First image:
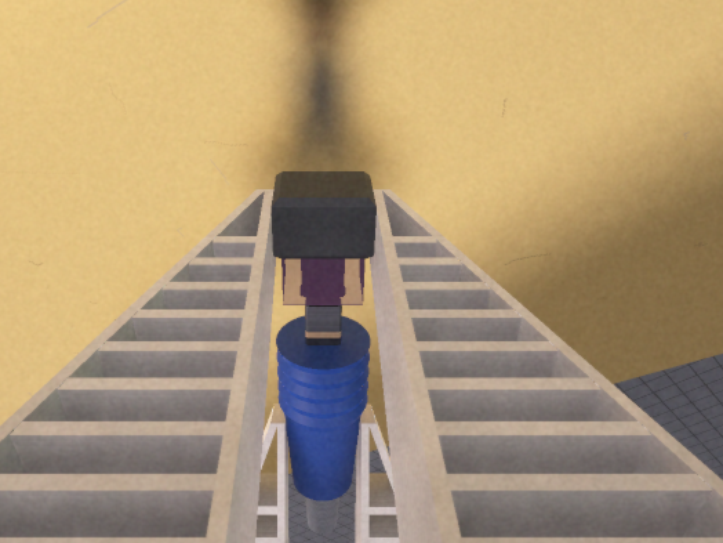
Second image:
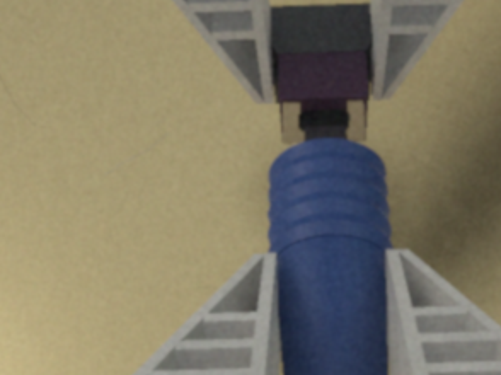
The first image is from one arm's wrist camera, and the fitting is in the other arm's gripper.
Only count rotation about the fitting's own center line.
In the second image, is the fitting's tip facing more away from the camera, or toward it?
away
